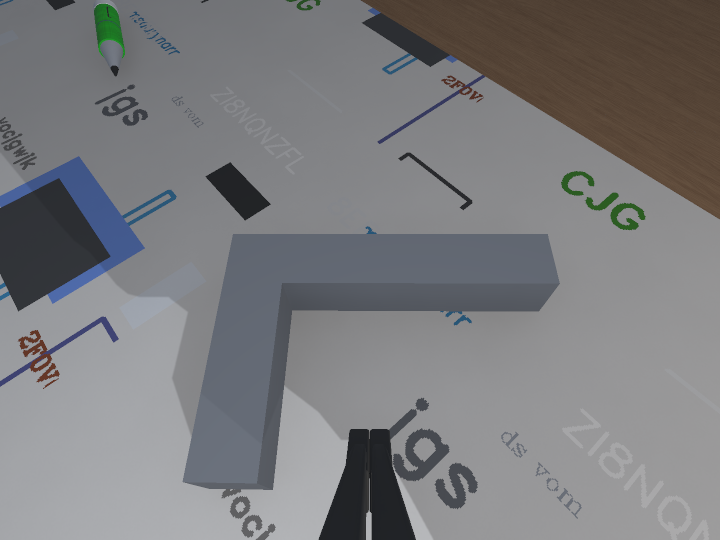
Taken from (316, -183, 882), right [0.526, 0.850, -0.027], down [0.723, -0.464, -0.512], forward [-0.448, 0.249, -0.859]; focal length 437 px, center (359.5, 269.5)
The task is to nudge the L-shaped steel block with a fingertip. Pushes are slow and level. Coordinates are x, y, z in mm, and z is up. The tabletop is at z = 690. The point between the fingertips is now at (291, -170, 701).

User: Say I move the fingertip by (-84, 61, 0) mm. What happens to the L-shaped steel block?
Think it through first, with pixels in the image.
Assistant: The push goes from (369, 446) to (382, 230).
In the image, it goes mostly up.
The center of mass is at (342, 308).
The push's line passes right of the center of mass.
Pushing up, right of the center of mass, turns it counterclockwise.
Answer: It slides, and turns counterclockwise by about 15° (seen from above).

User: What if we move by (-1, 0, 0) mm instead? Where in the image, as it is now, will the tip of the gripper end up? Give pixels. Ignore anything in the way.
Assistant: (367, 443)

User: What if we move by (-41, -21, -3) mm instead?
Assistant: (274, 388)

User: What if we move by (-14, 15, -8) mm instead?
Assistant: (381, 399)

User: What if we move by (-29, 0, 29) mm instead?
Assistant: (326, 361)
